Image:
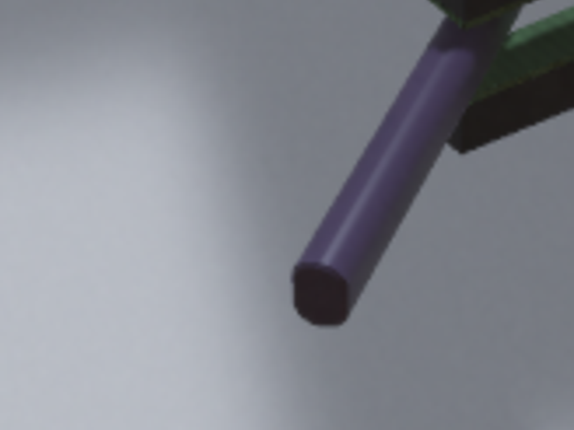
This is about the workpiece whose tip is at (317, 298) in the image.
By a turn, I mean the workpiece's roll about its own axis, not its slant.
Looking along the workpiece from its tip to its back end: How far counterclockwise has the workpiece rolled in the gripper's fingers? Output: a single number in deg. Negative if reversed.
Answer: -3
